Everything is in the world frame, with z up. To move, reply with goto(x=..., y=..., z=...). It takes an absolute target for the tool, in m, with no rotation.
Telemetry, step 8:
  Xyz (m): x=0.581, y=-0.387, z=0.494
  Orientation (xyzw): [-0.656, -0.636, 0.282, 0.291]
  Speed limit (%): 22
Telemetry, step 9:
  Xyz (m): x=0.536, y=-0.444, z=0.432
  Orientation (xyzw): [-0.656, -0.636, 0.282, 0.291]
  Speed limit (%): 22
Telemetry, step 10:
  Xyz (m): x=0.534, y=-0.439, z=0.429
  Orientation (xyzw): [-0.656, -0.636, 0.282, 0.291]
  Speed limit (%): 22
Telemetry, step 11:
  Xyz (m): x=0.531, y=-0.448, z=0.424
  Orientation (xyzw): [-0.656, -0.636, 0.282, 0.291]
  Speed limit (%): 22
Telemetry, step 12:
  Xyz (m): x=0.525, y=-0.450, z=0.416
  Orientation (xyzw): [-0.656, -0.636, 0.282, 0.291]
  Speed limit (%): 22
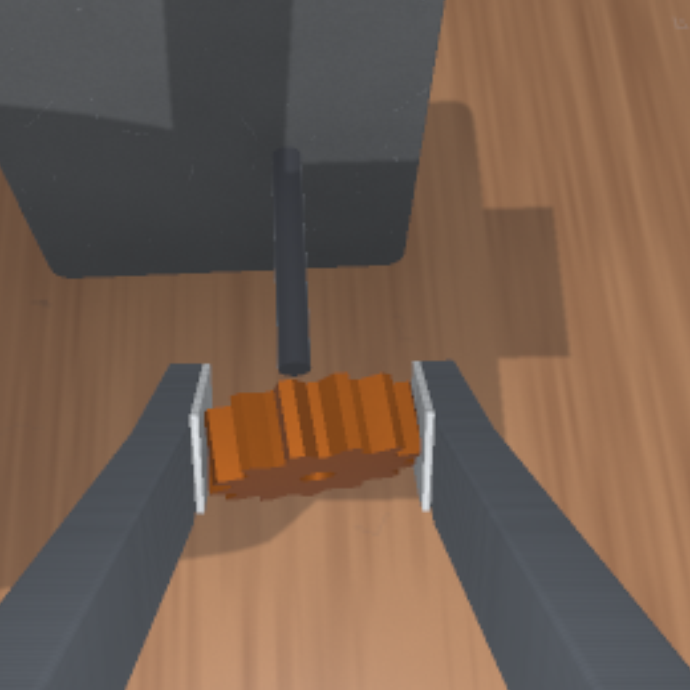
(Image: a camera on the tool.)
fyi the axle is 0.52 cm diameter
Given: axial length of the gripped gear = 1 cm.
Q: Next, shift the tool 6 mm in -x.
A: goto(x=0.519, y=-0.450, z=0.416)

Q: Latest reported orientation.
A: [-0.656, -0.636, 0.282, 0.291]

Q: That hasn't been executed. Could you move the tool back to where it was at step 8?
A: goto(x=0.581, y=-0.387, z=0.494)
